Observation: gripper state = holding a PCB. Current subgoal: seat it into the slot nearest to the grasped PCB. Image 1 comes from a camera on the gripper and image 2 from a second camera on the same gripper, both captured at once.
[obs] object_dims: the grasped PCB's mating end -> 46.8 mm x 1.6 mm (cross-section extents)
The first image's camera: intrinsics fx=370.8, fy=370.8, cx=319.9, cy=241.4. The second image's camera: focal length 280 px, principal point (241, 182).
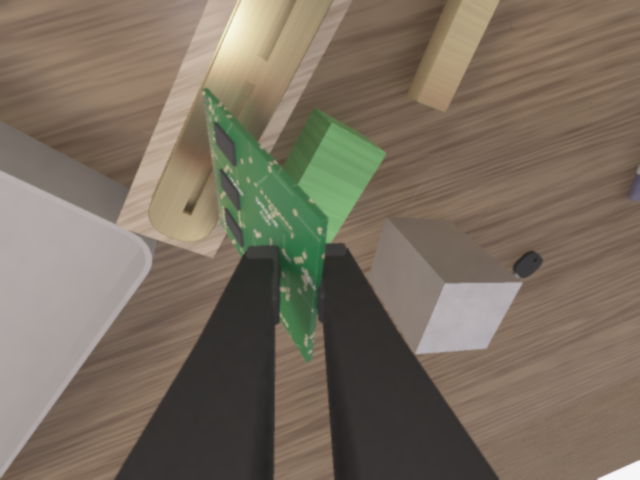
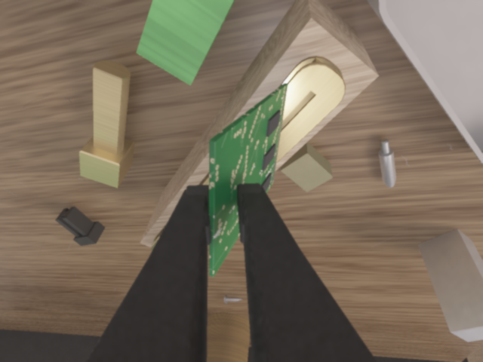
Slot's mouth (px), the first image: (216, 153)
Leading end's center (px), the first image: (214, 164)
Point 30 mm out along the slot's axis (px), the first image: (219, 190)
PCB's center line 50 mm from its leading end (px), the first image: (290, 270)
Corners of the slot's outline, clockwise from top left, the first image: (245, 80), (255, 85), (191, 215), (182, 212)
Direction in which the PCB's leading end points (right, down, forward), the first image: [-0.52, -0.61, 0.60]
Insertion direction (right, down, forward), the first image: [-0.26, -0.51, 0.82]
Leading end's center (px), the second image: (278, 137)
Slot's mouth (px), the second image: (276, 132)
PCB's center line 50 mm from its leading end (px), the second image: (229, 198)
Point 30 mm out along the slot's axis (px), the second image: (273, 177)
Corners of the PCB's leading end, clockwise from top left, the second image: (284, 83), (288, 84), (273, 181), (270, 180)
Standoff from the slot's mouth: 6.3 mm
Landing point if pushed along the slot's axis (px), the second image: (278, 129)
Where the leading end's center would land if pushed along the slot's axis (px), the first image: (214, 157)
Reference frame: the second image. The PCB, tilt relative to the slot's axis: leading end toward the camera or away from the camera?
Away
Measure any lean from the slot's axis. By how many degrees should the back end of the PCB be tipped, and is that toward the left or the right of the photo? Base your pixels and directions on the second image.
16°, toward the right.
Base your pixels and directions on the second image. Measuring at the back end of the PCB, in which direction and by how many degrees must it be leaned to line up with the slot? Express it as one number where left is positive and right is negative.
-16°
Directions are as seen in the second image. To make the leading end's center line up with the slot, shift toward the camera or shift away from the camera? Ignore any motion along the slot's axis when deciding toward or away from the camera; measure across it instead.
Away
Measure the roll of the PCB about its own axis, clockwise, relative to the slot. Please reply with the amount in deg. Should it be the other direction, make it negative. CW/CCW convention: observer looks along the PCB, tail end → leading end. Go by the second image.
-32
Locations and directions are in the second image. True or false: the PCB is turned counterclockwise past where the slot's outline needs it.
True
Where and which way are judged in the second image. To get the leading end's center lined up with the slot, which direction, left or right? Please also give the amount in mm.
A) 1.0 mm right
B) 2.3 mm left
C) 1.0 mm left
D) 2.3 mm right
C
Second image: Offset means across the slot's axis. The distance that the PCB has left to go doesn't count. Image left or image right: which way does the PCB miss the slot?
Image right
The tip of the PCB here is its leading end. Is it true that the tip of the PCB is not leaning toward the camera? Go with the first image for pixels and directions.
No
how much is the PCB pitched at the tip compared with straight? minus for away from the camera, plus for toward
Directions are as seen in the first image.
+11°
